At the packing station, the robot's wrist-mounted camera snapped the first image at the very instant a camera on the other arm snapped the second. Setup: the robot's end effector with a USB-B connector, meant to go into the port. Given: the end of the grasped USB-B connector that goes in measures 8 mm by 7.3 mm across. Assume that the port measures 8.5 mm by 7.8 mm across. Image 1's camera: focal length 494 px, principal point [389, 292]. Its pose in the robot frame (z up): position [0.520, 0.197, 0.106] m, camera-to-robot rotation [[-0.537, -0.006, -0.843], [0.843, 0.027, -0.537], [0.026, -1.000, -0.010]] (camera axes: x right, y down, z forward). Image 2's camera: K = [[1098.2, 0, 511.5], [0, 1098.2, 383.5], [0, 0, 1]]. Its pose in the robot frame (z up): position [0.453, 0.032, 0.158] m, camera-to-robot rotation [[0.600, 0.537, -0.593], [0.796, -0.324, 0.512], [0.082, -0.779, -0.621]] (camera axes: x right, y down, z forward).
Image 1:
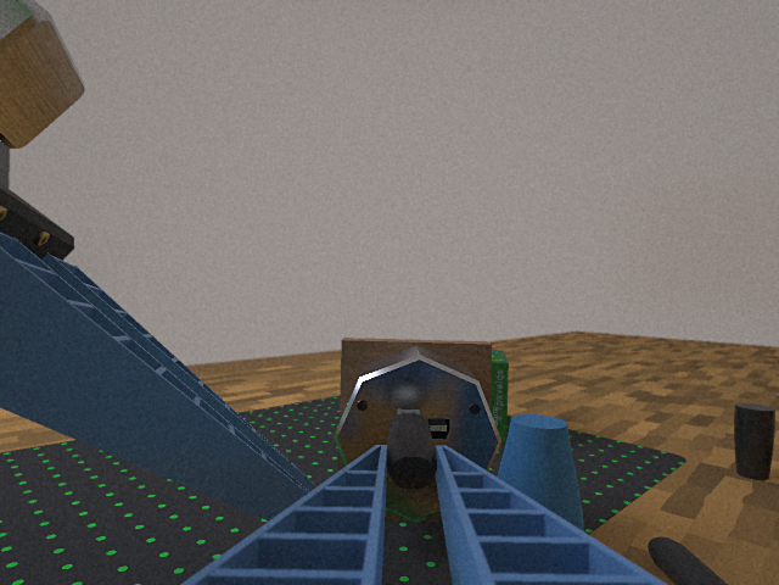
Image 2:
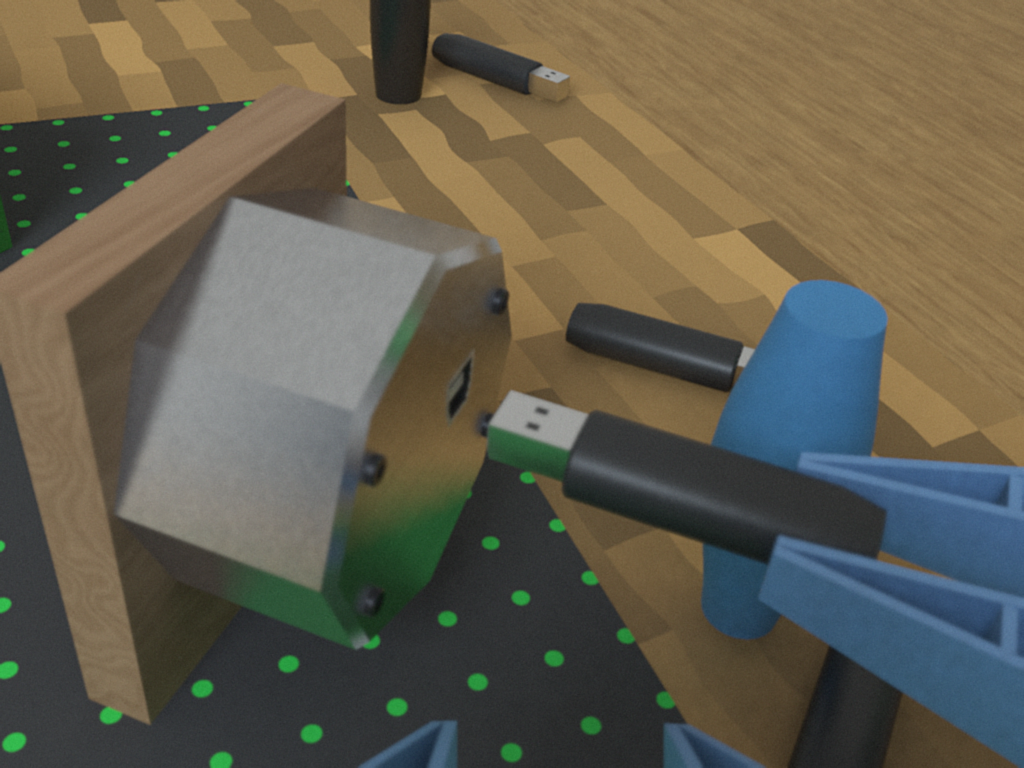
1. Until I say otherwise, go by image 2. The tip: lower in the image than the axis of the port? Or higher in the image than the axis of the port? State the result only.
lower

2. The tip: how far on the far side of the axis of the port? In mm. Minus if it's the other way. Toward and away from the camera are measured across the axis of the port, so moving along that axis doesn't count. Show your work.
Image 2: tip at [497, 426], port at [459, 390]
Image 1: tip at [408, 419], port at [438, 428]
Let g be the gap along the axis, d the offset away from image 2's camera, and s the offset downward in image 2
s ≈ 3.3 mm
In image 2 it looks 6.5 mm out along the axis: 0.96 g + 0.28 d = 6.5
In image 1 it looks -6.1 mm out along the axis: 0.28 g + 0.82 d + 0.49 s = -6.1
Solving: g = 10.6 mm, d = -13.0 mm
So: -13.0
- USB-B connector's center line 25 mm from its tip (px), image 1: [409, 440]
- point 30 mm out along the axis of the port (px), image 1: [445, 455]
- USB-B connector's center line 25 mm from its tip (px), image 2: [668, 481]
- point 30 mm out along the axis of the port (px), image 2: [646, 449]
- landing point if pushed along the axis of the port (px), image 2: [428, 404]
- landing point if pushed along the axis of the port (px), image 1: [407, 411]

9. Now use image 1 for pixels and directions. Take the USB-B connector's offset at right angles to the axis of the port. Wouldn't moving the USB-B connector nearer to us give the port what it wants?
No
